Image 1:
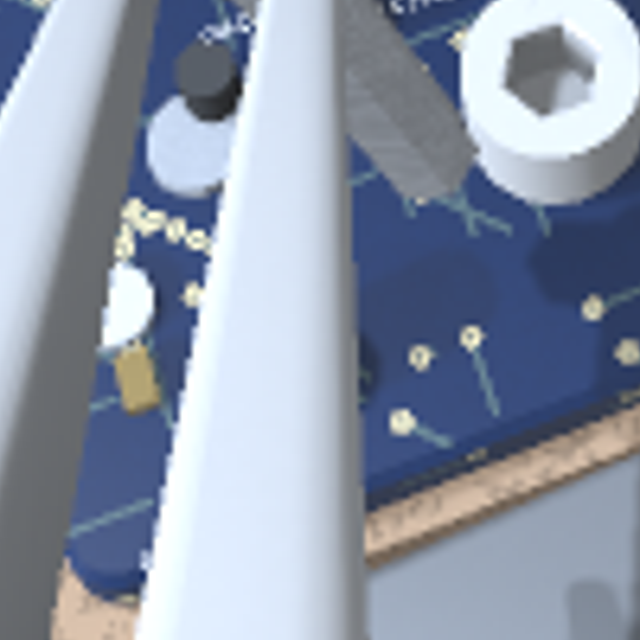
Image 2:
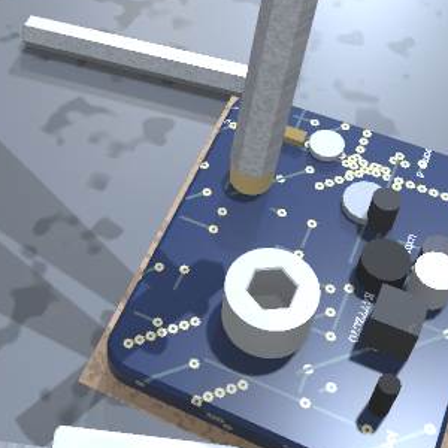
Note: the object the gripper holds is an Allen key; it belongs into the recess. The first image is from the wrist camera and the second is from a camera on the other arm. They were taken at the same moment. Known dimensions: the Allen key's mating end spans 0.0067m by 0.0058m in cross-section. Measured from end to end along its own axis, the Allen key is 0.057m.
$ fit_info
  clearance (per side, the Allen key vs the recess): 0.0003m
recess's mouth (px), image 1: (551, 67)
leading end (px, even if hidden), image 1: (433, 156)
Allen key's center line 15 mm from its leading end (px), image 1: (371, 79)
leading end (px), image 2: (252, 164)
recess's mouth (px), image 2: (272, 288)
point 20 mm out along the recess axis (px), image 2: (286, 211)
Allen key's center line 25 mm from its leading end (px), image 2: (284, 20)
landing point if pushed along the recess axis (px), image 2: (246, 212)
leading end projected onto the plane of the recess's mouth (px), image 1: (446, 222)
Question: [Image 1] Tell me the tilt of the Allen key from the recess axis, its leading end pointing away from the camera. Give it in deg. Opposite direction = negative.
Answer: 1
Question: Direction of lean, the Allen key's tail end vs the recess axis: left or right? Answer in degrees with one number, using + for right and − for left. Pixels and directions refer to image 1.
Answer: -11
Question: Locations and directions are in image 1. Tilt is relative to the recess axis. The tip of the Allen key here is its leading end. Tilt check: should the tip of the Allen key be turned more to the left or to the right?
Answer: left
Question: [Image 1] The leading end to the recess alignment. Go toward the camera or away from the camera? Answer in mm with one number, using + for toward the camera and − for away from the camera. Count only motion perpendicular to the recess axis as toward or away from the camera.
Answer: -10.0
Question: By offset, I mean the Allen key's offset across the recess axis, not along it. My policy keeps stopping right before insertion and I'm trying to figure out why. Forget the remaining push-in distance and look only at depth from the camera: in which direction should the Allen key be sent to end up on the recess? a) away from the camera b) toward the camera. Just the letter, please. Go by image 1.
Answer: a
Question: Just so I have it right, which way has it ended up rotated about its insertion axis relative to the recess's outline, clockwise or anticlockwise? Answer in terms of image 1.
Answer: Clockwise
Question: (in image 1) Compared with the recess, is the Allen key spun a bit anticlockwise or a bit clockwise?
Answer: clockwise
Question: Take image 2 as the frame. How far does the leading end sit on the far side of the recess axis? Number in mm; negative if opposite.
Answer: 12.4
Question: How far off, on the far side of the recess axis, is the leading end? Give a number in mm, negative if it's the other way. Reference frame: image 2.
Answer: 12.4
